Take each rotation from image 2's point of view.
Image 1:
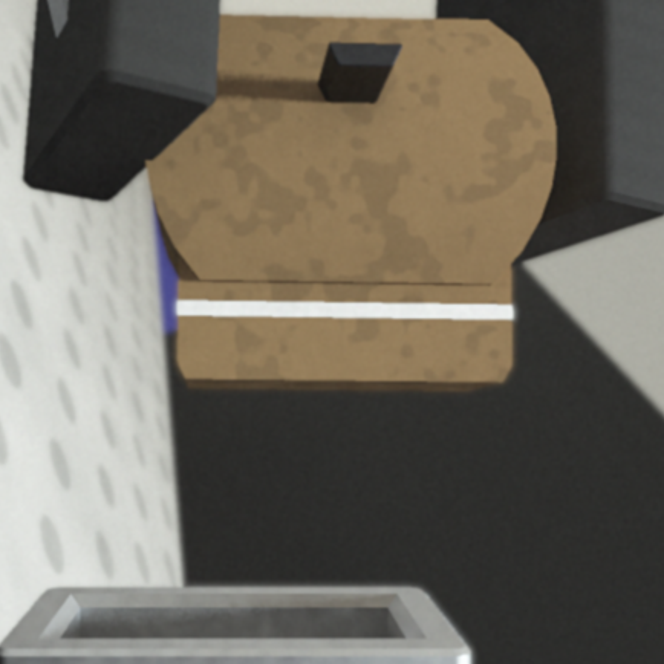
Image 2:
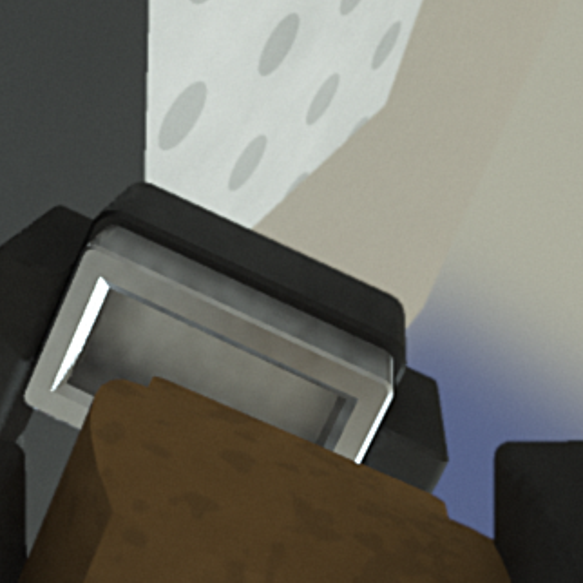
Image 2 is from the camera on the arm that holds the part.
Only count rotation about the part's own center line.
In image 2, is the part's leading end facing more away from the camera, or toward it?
away

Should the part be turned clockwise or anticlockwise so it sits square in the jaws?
anticlockwise
